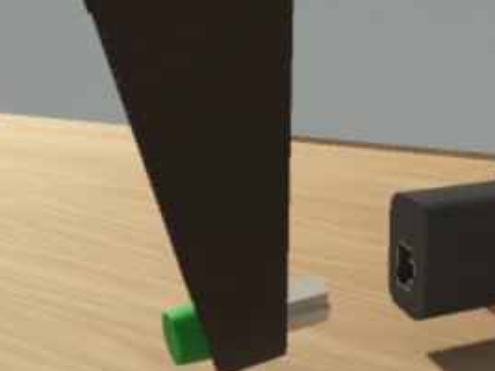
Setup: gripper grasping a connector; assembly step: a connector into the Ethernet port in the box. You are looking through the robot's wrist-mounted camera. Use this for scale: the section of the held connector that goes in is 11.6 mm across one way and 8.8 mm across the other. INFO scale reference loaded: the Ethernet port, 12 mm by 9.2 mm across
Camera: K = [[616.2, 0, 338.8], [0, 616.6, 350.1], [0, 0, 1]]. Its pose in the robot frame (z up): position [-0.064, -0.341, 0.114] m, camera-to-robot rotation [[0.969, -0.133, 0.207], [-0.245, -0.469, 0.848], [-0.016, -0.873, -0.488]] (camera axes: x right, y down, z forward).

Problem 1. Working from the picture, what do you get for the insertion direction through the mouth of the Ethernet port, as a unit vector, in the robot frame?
[0.99, 0.13, 0.00]
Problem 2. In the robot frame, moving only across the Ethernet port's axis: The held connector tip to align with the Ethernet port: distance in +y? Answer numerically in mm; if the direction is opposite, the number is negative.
6.8
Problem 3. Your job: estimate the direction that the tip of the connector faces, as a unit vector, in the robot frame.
[0.95, 0.30, 0.01]
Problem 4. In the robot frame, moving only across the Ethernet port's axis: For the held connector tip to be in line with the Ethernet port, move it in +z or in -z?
+z
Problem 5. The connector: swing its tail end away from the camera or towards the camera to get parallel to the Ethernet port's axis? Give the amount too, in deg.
9° away
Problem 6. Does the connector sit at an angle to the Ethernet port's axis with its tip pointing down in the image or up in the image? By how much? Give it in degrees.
4° up
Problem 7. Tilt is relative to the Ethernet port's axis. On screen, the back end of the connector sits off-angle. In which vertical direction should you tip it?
Up
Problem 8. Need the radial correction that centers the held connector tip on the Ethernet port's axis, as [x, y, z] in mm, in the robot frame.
[-0.9, 6.8, 2.0]
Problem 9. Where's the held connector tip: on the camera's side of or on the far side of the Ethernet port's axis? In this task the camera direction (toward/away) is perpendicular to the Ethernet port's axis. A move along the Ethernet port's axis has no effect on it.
camera's side
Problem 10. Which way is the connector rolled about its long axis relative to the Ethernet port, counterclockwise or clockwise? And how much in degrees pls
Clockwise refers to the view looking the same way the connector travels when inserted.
24° clockwise
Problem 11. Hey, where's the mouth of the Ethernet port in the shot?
(404, 266)
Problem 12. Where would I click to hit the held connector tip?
(320, 298)
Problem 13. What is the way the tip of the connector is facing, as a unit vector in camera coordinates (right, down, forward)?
[0.85, -0.27, 0.45]
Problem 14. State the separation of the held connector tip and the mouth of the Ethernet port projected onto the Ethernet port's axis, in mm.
27.4
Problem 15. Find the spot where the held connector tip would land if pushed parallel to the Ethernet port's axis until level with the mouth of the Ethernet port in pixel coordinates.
(415, 281)
